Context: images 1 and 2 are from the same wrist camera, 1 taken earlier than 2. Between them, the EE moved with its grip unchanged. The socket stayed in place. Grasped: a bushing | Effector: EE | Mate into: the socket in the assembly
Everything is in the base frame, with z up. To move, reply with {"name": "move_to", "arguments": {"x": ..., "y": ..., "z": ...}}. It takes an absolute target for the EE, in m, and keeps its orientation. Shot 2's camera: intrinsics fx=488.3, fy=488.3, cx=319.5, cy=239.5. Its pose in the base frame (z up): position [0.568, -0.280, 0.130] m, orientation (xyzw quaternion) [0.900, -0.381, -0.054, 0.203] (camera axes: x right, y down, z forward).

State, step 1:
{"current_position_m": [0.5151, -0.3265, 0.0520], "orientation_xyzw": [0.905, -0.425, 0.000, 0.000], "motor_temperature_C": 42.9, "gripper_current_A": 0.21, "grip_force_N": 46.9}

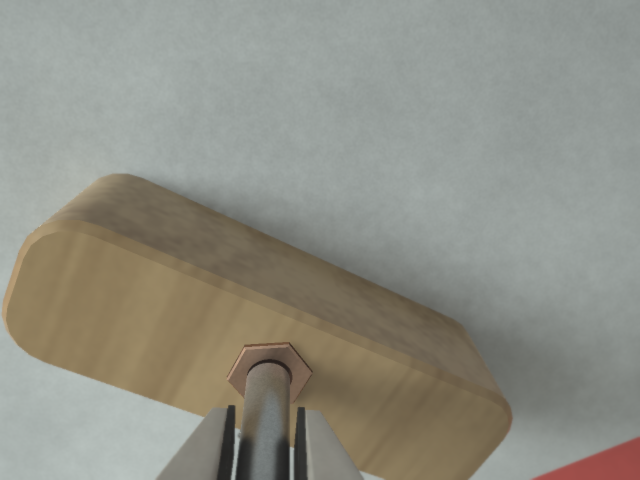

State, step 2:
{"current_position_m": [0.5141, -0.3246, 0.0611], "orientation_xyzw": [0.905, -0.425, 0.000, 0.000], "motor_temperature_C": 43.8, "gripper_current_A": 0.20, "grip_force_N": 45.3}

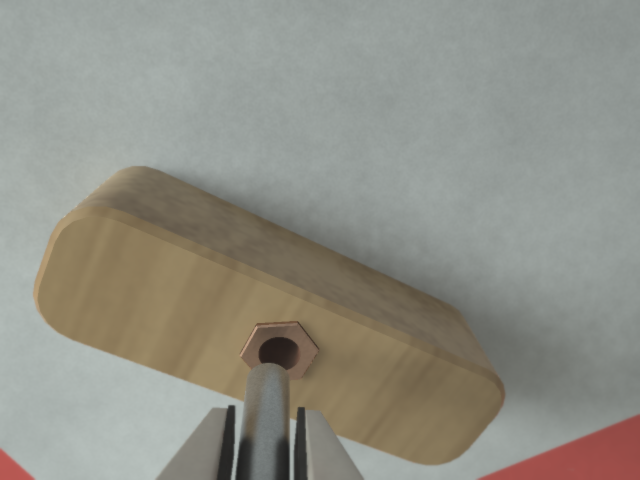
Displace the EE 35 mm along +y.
{"name": "move_to", "arguments": {"x": 0.5141, "y": -0.2896, "z": 0.0611}}

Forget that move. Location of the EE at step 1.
[0.5151, -0.3265, 0.0520]
